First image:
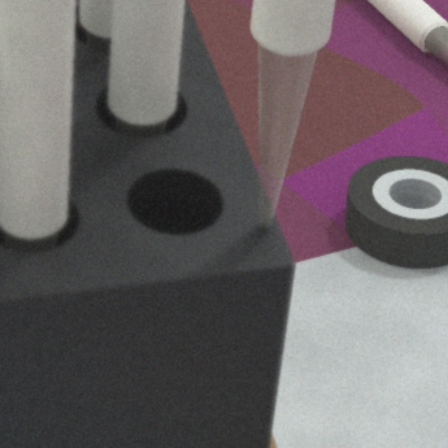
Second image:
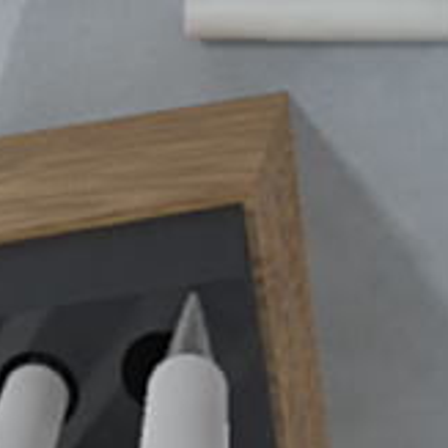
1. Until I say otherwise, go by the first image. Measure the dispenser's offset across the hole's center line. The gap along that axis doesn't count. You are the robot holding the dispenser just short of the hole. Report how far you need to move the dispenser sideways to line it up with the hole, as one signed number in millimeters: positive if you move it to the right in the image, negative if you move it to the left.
-13.6 mm

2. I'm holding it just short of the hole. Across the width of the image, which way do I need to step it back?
To the left.

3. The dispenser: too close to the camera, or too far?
Too close

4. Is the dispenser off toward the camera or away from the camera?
toward the camera
